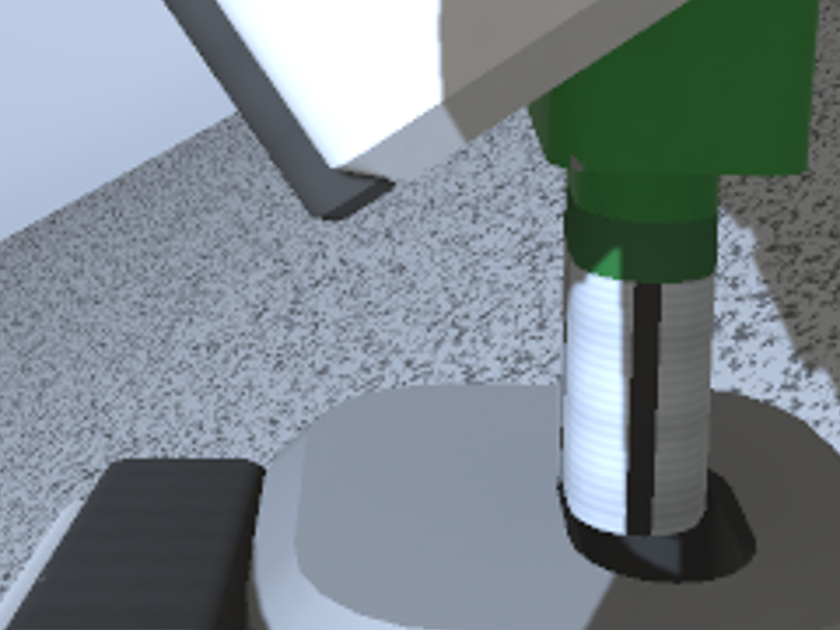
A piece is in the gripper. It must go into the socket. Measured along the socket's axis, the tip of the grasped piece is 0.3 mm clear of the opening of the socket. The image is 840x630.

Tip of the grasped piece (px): (628, 487)
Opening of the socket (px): (652, 512)
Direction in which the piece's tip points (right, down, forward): [-0.02, 0.99, 0.12]
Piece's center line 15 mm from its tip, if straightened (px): (638, 108)
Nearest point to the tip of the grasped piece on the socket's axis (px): (653, 504)
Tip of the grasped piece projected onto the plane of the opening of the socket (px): (627, 495)
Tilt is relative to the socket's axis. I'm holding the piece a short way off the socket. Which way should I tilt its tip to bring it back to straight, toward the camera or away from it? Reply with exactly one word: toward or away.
away
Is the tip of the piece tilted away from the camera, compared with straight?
No
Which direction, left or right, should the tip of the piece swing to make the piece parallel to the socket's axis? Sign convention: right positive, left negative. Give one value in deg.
+0.6
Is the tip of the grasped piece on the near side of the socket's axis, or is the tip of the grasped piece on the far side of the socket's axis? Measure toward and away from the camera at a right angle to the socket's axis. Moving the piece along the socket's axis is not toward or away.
Far side
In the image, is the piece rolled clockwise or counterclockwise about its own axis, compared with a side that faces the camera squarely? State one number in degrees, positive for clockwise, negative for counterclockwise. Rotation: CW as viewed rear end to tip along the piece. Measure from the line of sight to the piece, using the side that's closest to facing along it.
-8.1
